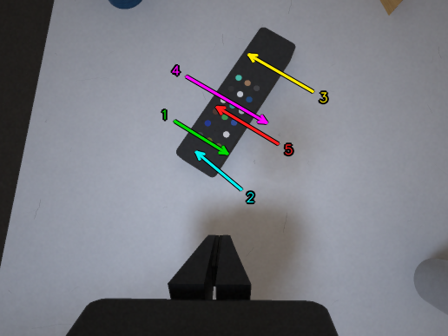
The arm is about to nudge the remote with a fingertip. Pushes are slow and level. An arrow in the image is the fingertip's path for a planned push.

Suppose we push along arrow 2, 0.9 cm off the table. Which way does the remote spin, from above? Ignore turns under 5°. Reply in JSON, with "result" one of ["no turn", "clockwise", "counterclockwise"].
{"result": "clockwise"}

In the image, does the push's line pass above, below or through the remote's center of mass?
Below it

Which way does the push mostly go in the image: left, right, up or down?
left

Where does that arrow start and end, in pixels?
From [241, 189] to [196, 152]
